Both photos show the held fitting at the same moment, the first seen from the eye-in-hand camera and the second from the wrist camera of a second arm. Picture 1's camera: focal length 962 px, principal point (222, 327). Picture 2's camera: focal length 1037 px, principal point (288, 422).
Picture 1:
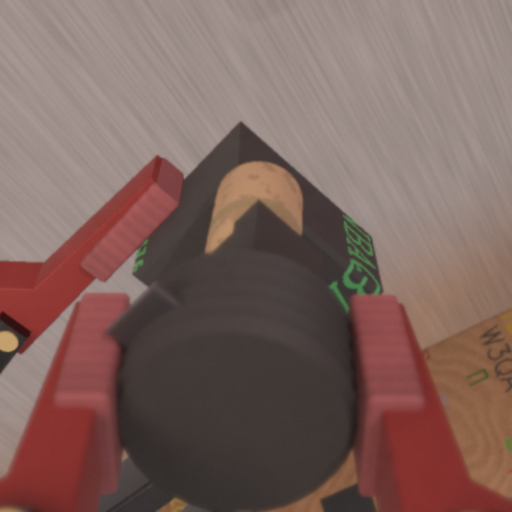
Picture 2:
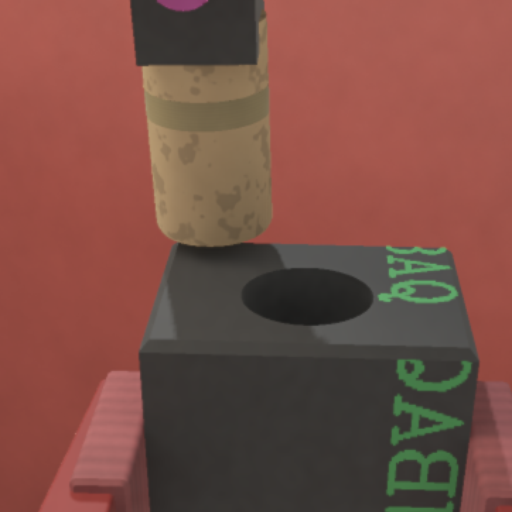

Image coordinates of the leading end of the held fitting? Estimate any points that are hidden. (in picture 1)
(259, 199)
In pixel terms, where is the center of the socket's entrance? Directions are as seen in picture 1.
(250, 290)
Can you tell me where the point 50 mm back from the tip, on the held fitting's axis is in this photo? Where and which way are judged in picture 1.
(238, 379)
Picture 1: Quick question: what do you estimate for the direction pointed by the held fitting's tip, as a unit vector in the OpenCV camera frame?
[0.08, -0.54, 0.84]
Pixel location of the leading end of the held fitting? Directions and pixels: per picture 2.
(215, 222)
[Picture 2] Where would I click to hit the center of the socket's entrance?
(307, 295)
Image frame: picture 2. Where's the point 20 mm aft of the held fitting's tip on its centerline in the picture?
(204, 56)
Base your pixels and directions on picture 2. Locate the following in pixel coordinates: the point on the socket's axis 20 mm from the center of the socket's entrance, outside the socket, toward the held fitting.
(312, 115)
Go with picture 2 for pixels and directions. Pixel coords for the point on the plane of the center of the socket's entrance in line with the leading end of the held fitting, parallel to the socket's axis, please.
(215, 241)
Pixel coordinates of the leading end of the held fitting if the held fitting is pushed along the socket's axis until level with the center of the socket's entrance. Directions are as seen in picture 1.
(259, 193)
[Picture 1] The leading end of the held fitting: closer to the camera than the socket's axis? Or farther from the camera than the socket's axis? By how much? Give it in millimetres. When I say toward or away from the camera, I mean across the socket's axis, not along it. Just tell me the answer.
Closer, 18.6 mm
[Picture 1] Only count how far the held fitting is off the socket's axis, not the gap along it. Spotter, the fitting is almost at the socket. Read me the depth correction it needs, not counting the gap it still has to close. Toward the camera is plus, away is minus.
-18.6 mm
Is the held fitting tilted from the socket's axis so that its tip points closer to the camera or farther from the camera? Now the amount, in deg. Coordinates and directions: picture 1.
Closer, 0.6 degrees
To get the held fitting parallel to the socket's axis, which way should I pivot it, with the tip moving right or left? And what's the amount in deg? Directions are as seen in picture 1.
Left, 2.8 degrees
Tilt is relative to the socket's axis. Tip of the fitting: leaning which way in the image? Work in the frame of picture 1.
Right
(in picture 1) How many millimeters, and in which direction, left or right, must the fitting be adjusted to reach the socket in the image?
1.4 mm, left
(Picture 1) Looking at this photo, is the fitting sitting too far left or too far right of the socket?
It's sitting too far right.
